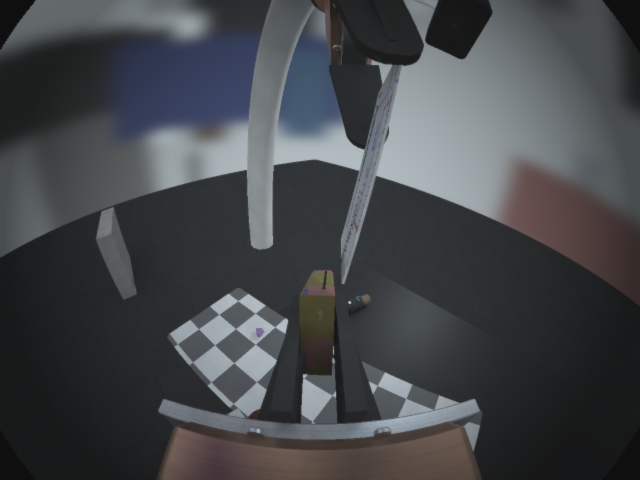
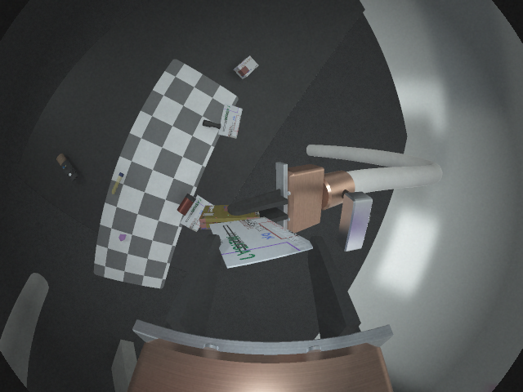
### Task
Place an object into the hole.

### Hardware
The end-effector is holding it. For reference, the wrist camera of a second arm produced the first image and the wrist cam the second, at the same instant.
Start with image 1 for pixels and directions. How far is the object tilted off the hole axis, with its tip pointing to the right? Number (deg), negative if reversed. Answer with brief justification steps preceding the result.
Tip at (342, 256)
50 mm back along its center line: (371, 147)
If it were straight, that would be at (343, 151)
The difference has a component of 25.8 px to the right
At about 2.23 px/mm, that's 25.8 / 2.23 = 11.6 mm
Its tail end leans asin(11.6 / 50) = 13° that way, so its tip points to the left
=> -13
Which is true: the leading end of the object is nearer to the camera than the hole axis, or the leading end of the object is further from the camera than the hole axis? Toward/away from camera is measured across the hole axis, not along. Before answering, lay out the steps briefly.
Image 1: tip at (342, 256), hole at (325, 278)
Image 2: tip at (237, 220), hole at (228, 222)
Let g be the gap along the axis, d the offset away from image 1's camera, and s the offset to the right in image 1
s ≈ 7.8 mm
In image 1 it looks 9.7 mm out along the axis: 0.99 g + 0.16 d - 0.01 s = 9.7
In image 2 it looks 8.1 mm across the axis (right is positive): -0.98 d - 0.19 s = 8.1
Solving: g = 11.5 mm, d = -9.8 mm
=> Nearer
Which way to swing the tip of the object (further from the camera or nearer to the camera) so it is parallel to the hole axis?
Nearer
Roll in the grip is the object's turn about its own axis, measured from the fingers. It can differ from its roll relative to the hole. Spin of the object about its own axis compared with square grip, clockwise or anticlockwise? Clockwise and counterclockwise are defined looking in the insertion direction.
Anticlockwise
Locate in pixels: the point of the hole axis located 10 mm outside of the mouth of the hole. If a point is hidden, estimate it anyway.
(325, 258)
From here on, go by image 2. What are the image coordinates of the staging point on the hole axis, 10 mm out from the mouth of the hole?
(228, 227)
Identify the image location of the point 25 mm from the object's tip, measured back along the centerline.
(245, 227)
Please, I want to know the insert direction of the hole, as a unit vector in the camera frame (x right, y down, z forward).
[-0.08, -0.35, 0.93]
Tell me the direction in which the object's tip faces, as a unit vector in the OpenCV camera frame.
[-0.35, -0.10, 0.93]
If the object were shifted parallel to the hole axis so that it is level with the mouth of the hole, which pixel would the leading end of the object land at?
(238, 215)
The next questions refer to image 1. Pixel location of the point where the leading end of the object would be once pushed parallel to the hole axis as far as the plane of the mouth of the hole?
(341, 281)
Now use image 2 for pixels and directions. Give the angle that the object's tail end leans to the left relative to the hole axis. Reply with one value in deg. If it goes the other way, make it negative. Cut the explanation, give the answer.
-14
